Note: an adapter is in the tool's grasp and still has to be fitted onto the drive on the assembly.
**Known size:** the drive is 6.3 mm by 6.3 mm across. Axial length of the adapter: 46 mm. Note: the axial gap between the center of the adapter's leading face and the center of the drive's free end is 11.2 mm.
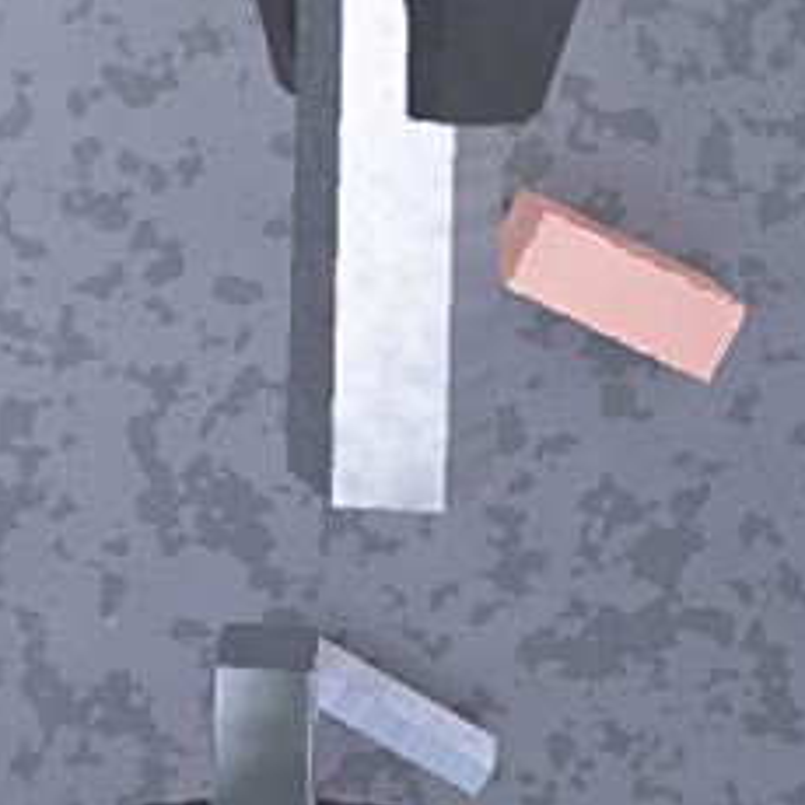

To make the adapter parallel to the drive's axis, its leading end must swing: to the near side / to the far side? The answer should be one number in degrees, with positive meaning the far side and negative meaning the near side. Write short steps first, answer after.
Leading end at [389, 480]
20 mm back along its center line: [397, 164]
If it were straight, that would be at [398, 164]
The difference has a component of 0.0 px to the far side
At about 2.11 px/mm, that's 0.0 / 2.11 = 0.0 mm
Its rear end leans asin(0.0 / 20) = 0° that way
Answer: 0

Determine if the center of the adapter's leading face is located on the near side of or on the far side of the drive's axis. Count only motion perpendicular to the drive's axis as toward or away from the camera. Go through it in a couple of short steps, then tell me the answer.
Leading end at [389, 480], drive at [268, 646]
Gap along the axis ≈ 11.2 mm
Pushed straight on, it lands at [385, 659]
Its miss has a component of 6.2 px to the near side
Scale that way ≈ 7.2 px/mm
Offset = 6.2 / 7.2 = 0.9 mm
Answer: Near side

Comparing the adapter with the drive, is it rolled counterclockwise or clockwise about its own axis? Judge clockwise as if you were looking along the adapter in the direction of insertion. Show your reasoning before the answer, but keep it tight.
Across its leading end, its midline runs from [314, 461] to [470, 501]
Matched to the drive, that would run from [299, 475] to [481, 485]
So it's rolled about 31° clockwise
Answer: Clockwise
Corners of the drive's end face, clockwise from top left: [224, 621], [320, 627], [315, 673], [213, 666]
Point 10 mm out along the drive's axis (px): [272, 489]
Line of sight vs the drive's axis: 66°
